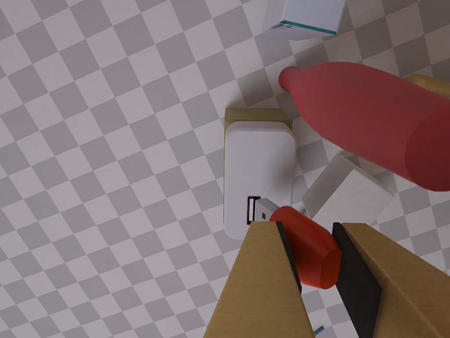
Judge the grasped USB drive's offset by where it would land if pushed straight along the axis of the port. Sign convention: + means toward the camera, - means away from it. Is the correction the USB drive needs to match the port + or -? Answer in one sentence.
The correction is -.
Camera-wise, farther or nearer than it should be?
Nearer
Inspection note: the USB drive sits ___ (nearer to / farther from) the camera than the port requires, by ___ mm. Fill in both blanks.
Nearer to, 6.8 mm
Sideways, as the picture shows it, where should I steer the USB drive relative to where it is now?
Further left
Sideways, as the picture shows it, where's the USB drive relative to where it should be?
Too far right
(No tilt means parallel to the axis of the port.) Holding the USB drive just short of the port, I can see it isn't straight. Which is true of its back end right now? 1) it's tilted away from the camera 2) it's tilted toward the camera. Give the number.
1
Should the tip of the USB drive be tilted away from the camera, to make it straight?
Yes
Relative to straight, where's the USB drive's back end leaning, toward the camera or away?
It's leaning away from the camera.
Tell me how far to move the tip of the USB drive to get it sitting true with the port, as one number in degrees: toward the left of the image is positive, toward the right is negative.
-27°
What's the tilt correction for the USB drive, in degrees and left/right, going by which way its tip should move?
27° right
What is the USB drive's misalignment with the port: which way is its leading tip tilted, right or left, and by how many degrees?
Left, 27 degrees
